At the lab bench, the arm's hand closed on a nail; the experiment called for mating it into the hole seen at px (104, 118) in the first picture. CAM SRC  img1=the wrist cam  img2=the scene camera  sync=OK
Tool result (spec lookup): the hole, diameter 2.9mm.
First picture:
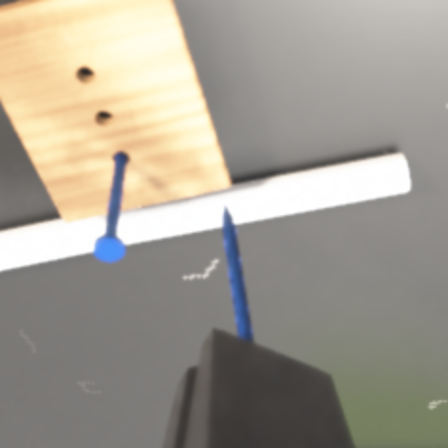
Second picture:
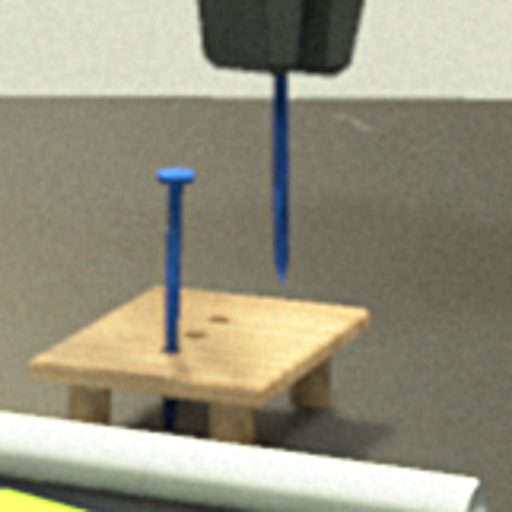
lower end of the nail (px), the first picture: [224, 203]
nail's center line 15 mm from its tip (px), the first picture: [238, 286]
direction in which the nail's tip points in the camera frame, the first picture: [-0.15, -0.75, 0.64]
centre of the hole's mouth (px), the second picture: [195, 335]
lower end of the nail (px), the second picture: [281, 282]
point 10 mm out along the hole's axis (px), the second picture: [198, 254]
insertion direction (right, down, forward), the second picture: [-0.04, 0.99, 0.14]
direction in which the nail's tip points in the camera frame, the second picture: [-0.03, 0.94, 0.34]
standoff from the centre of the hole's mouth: 11.2 mm
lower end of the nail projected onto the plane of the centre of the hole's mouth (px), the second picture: [279, 375]
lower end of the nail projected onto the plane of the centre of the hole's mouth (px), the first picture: [222, 160]
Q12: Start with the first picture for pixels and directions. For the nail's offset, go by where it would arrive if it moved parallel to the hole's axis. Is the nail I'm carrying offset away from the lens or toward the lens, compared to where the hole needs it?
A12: It's offset away from the lens.
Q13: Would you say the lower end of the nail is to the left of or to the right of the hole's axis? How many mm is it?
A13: 18.8 mm right
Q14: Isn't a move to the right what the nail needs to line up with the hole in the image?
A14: No
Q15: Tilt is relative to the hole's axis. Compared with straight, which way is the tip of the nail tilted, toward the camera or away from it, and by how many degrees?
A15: Toward the camera, 10.2°
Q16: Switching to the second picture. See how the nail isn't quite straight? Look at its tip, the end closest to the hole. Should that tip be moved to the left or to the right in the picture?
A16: Left
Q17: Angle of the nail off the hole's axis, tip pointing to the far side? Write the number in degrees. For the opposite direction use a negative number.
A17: +11.7
